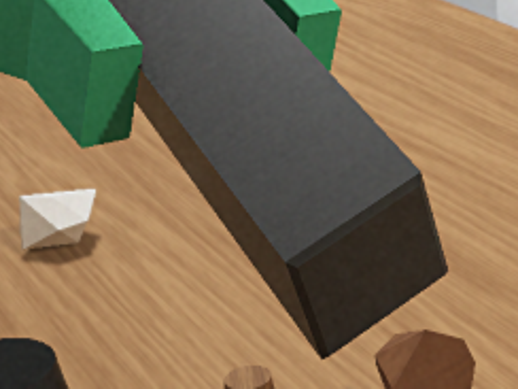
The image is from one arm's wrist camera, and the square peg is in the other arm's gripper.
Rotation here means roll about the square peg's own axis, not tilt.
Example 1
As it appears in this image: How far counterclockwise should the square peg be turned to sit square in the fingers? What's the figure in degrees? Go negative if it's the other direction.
-25.4

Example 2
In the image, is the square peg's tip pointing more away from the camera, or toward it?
Toward
